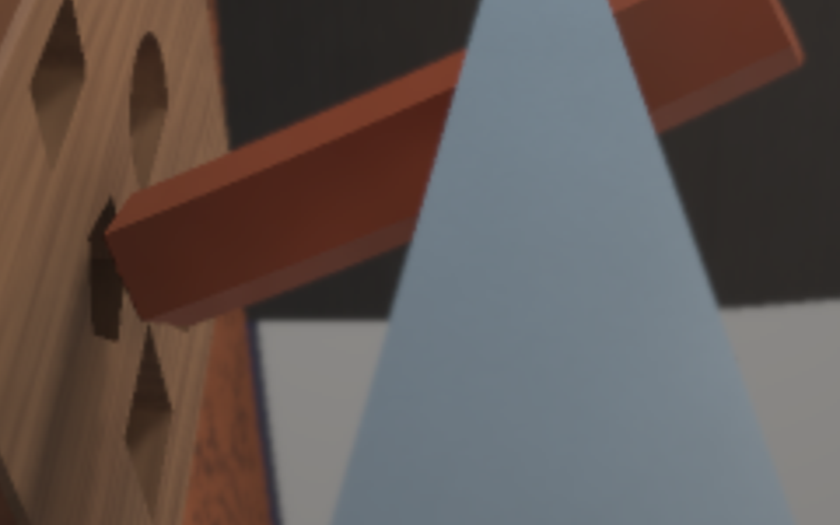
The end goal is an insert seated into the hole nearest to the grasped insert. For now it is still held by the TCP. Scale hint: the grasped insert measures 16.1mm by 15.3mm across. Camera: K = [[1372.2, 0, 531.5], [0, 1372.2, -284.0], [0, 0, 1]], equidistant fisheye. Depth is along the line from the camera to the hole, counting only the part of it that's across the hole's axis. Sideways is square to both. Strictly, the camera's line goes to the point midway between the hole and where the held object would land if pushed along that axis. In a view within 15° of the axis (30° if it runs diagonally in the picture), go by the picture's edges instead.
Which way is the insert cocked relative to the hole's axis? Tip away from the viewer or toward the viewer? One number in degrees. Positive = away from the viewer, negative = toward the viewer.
17

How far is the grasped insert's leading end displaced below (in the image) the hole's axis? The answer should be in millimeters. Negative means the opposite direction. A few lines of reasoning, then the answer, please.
Tip at (144, 267), hole at (107, 273)
Gap along the axis ≈ 4.4 mm
Pushed straight in, it lands at (106, 265)
Its miss has a component of 7.7 px toward the top of the picture
Scale that way ≈ 8.93 px/mm
Offset = 7.7 / 8.93 = 0.9 mm
Final answer: -0.9

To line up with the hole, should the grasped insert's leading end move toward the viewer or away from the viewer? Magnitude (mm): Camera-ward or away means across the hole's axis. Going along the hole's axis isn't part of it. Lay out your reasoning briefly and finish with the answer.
Tip at (144, 267), hole at (107, 273)
Gap along the axis ≈ 4.4 mm
Pushed straight in, it lands at (106, 265)
Its miss has a component of 2.0 px toward the viewer
Scale that way ≈ 2.34 px/mm
Offset = 2.0 / 2.34 = 0.9 mm
Final answer: away, 0.9 mm

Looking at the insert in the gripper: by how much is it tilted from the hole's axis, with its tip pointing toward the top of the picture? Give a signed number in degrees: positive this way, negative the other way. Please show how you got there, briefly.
Tip at (144, 267)
50 mm back along its center line: (560, 92)
If it were straight, that would be at (607, 266)
The difference has a component of 167.4 px toward the top of the picture
At about 9.48 px/mm, that's 167.4 / 9.48 = 17.7 mm
Its rear end leans asin(17.7 / 50) = 21° that way, so its tip points toward the bottom of the picture
Final answer: -21

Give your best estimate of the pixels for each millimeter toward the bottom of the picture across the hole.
8.9

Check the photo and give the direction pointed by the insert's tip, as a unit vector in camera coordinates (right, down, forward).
[-0.89, 0.44, 0.06]

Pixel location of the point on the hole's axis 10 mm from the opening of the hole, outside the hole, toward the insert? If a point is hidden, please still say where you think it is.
(196, 277)

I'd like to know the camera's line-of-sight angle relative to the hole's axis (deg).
75 degrees
